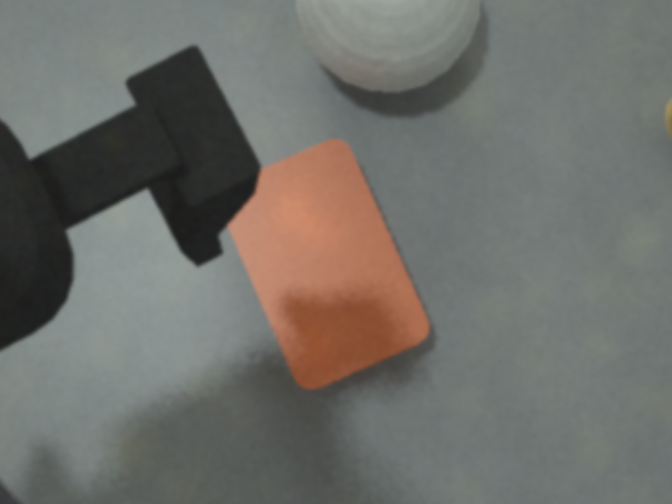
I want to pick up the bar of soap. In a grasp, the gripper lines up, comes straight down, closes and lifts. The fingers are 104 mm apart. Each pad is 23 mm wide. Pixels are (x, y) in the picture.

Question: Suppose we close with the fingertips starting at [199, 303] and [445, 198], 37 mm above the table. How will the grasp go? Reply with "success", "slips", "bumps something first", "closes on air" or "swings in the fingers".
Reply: closes on air
